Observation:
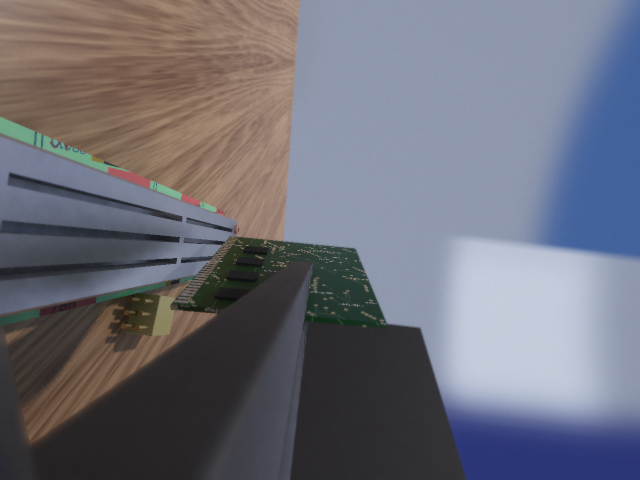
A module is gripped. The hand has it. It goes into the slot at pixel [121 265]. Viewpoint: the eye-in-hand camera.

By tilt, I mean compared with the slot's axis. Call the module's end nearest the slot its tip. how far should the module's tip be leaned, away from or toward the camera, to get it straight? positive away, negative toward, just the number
+2°
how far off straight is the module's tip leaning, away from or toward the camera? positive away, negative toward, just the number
-2°
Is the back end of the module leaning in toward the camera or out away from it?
away
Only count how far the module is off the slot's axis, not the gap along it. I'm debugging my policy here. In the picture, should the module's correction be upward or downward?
Downward
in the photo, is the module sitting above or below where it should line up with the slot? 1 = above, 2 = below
1
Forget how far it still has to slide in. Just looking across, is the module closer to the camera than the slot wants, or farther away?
farther away
